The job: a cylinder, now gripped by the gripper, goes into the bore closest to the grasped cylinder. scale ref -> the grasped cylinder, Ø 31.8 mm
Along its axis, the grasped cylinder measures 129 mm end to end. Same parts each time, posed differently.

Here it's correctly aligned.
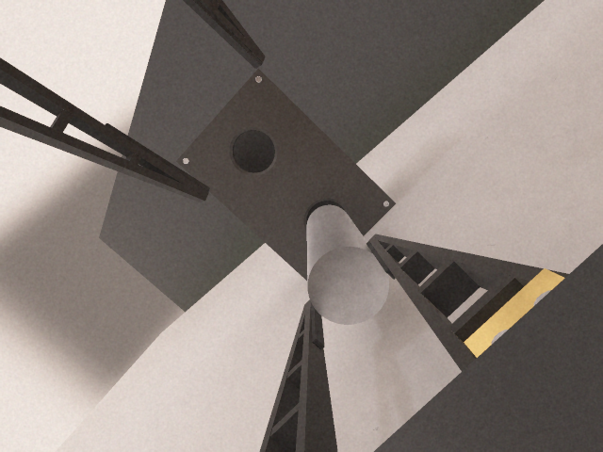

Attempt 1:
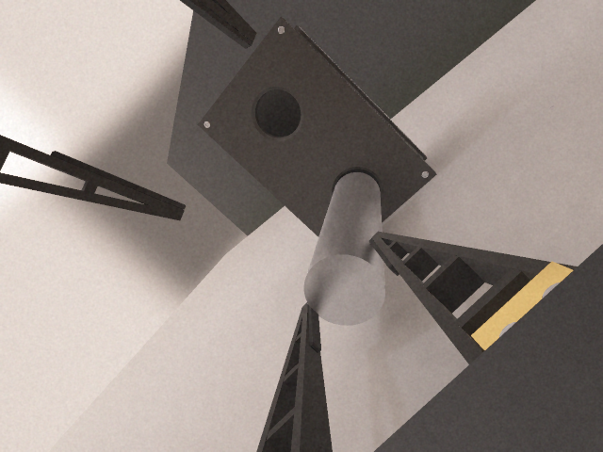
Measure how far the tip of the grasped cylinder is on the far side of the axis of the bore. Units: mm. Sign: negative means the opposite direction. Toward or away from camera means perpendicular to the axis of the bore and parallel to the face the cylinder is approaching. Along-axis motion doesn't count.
0.1

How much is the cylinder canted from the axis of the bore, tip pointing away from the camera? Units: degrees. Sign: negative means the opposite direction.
0

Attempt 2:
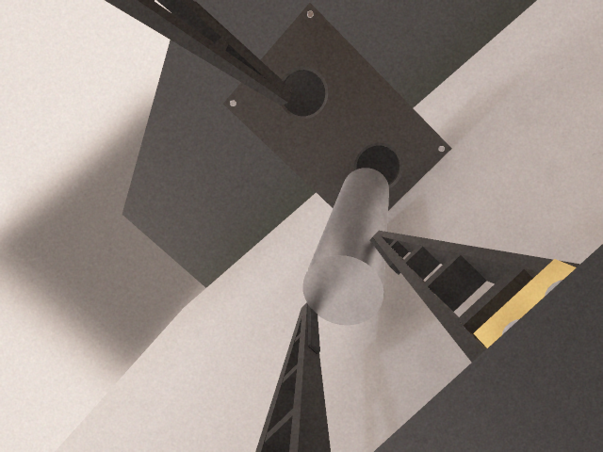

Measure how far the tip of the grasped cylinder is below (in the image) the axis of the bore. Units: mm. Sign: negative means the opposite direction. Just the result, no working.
13.8

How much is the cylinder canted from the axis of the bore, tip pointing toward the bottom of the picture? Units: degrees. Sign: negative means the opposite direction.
-11
